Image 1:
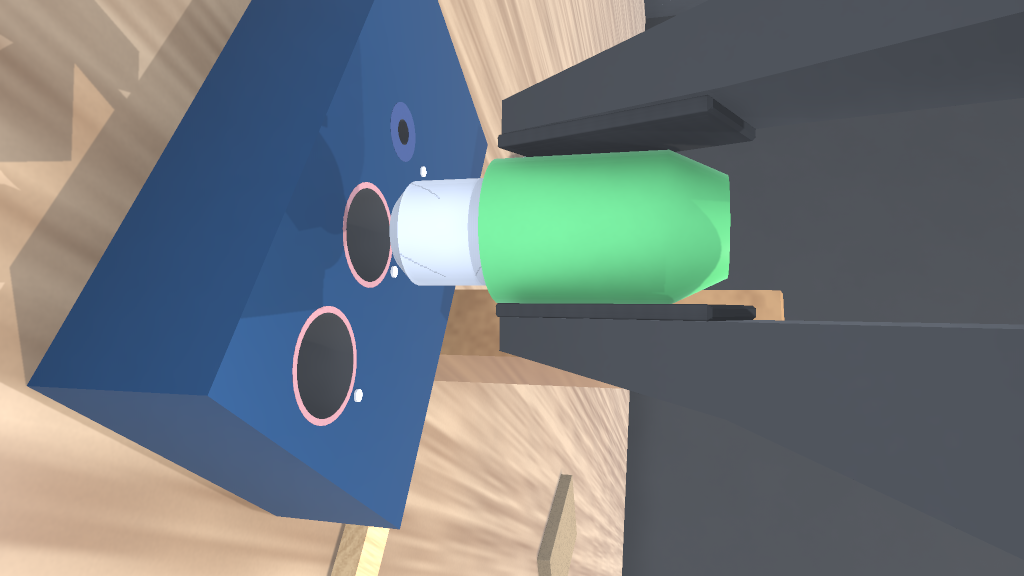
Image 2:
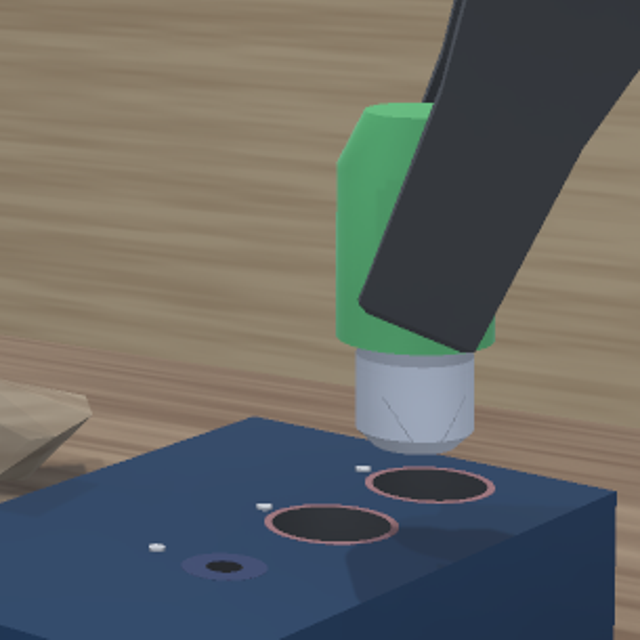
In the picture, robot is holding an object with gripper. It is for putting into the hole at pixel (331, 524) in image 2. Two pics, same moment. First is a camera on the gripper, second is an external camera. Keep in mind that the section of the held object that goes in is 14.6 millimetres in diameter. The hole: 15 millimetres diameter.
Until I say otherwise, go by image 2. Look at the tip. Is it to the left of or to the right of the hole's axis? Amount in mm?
10 mm right
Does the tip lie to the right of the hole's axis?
yes
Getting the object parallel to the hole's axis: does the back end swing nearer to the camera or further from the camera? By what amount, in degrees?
0°
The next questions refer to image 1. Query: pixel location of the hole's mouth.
[369, 235]
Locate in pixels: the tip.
[405, 233]
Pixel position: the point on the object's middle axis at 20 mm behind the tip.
[543, 230]
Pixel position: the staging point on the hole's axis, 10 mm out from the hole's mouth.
[427, 234]
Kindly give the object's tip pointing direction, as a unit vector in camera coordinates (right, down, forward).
[-0.96, 0.00, 0.27]
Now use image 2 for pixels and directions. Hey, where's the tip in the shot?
[414, 443]
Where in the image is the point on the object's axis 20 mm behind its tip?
[415, 290]
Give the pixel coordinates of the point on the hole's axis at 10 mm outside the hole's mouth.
[331, 449]
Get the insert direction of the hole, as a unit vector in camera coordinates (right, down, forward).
[0.03, 0.99, 0.14]
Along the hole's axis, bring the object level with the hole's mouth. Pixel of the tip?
[413, 525]
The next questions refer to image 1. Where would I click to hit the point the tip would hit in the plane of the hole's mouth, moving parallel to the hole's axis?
[336, 235]
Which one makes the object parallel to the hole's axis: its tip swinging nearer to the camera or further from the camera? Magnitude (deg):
0°
